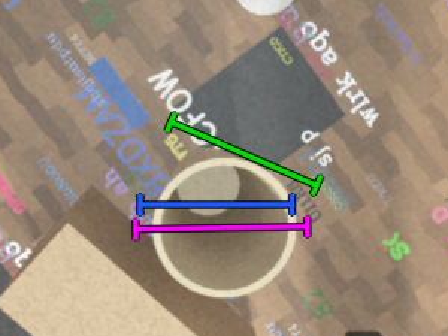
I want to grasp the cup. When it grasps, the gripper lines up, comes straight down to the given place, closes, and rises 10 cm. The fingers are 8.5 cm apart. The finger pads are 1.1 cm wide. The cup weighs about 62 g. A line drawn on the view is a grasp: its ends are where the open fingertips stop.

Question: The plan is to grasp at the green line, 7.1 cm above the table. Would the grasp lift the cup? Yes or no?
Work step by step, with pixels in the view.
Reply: Open fingertips: [170, 122] and [316, 185]
Way in: clear.
The fingers overlap it by 3.0 cm from their tips.
They meet a corner or a slope.
That's too steep for friction to hold.
Answer: No
